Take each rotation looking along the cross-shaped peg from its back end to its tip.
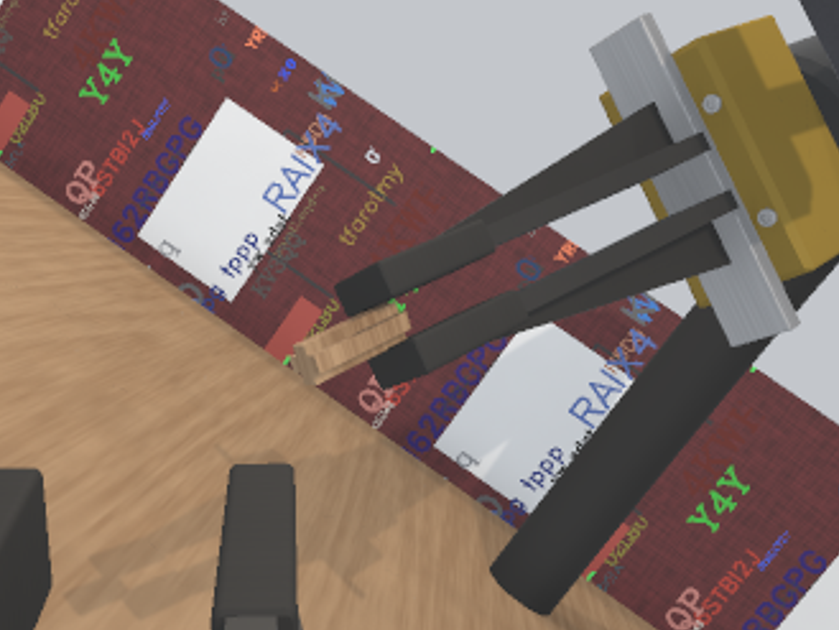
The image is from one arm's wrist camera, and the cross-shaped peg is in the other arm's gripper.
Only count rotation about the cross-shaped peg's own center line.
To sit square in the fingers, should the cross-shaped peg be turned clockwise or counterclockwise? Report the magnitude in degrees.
Clockwise, 14°

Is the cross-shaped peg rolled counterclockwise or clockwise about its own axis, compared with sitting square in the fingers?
Counterclockwise
